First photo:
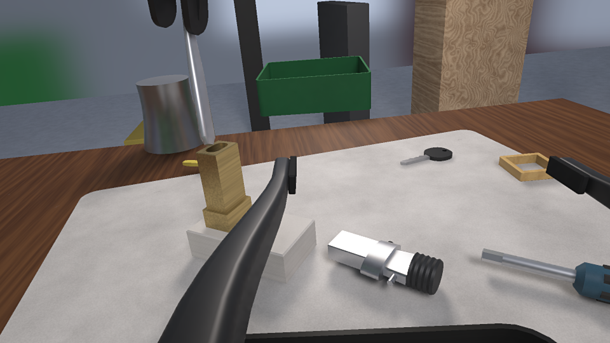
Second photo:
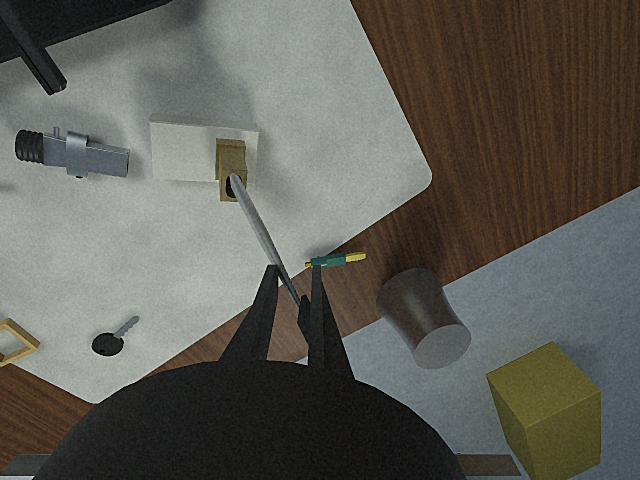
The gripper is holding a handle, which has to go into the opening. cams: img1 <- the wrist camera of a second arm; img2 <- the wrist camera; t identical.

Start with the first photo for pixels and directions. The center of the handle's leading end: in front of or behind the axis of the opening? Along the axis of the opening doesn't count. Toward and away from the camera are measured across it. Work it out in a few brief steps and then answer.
The first photo: leading end at [209, 144], opening at [216, 147]
The second photo: leading end at [232, 177], opening at [233, 186]
Let g be the gap along the axis, d the offset away from the first photo's camera, and s the offset to the right in the first photo
s ≈ -3.9 mm
In the first photo it looks 2.1 mm out along the axis: 0.94 g + 0.34 d = 2.1
In the second photo it looks -4.9 mm out along the axis: 0.4 g + 0.77 d + 0.49 s = -4.9
Solving: g = 4.5 mm, d = -6.2 mm
Answer: in front
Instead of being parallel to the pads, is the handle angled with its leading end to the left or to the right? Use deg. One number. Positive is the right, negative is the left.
+27
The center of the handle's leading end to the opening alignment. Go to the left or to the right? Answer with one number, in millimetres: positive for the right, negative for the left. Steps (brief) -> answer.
Leading end at [209, 144], opening at [216, 147]
Gap along the axis ≈ 4.4 mm
Pushed straight in, it lands at [210, 152]
Its miss has a component of 7.2 px to the left
Scale that way ≈ 1.84 px/mm
Offset = 7.2 / 1.84 = 3.9 mm
Answer: +3.9
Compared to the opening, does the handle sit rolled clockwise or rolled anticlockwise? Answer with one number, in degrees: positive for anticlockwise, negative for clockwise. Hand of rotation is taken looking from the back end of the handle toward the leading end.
+13
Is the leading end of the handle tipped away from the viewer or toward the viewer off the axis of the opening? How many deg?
toward, 30 degrees
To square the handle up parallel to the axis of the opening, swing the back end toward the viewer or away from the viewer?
toward
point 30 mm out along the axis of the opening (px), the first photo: [207, 94]
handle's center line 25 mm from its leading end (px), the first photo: [201, 100]
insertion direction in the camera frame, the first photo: [0.07, 0.90, 0.42]
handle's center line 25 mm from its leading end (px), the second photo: [250, 211]
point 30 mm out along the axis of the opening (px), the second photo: [237, 210]
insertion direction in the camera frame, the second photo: [-0.24, -0.52, 0.82]
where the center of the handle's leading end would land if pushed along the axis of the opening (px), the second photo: [232, 174]
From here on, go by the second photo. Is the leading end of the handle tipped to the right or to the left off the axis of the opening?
left
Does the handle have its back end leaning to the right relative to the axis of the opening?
yes
